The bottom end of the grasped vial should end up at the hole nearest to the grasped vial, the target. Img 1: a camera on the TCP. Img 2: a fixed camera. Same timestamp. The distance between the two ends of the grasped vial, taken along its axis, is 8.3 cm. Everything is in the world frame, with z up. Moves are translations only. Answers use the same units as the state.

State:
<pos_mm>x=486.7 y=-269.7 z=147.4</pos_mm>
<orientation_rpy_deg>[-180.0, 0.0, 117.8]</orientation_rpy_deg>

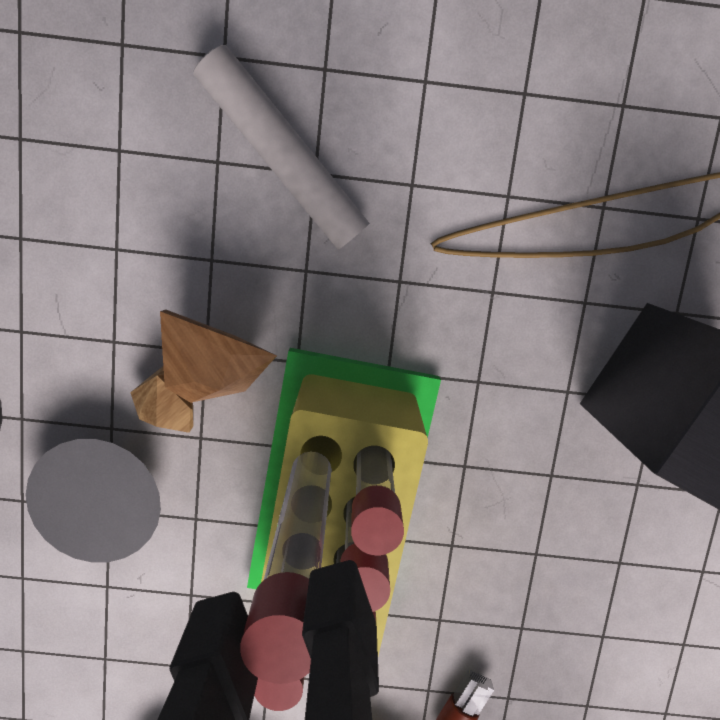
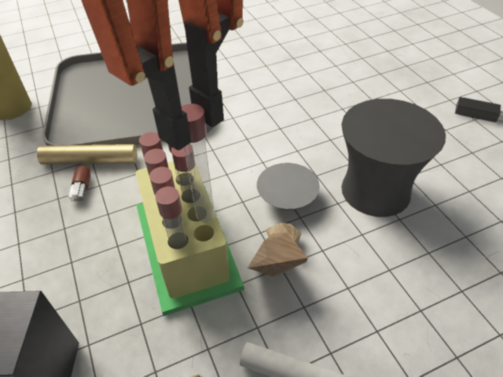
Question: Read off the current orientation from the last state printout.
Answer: [-180.0, 0.0, 117.8]
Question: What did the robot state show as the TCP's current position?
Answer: x=486.7 y=-269.7 z=147.4
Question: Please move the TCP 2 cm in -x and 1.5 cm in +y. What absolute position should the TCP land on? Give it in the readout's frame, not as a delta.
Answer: x=466.7 y=-254.7 z=147.4
